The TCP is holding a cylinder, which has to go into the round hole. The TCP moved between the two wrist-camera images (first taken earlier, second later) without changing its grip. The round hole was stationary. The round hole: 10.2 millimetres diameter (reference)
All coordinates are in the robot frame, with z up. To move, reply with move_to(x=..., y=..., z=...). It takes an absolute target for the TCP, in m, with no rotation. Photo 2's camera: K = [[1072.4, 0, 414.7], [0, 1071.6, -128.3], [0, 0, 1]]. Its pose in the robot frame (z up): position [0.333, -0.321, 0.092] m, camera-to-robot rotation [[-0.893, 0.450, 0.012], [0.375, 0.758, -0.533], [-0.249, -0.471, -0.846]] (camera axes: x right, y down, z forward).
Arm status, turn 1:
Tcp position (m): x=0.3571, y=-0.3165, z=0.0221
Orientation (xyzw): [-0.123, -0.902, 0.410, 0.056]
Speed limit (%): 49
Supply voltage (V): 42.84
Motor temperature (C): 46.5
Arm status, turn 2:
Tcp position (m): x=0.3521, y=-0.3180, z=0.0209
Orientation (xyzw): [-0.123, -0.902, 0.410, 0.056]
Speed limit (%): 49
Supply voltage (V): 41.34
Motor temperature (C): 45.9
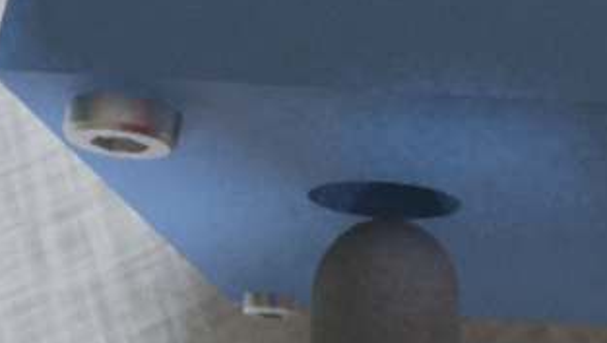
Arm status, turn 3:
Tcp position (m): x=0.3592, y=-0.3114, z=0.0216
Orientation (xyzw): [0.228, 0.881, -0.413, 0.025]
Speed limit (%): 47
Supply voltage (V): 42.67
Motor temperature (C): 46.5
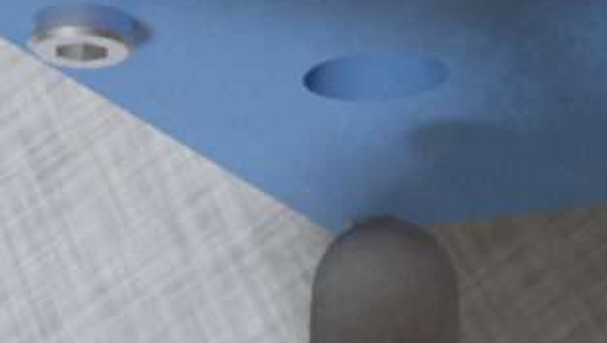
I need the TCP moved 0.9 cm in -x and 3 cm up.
move_to(x=0.3502, y=-0.3114, z=0.0516)

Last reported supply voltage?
42.67 V
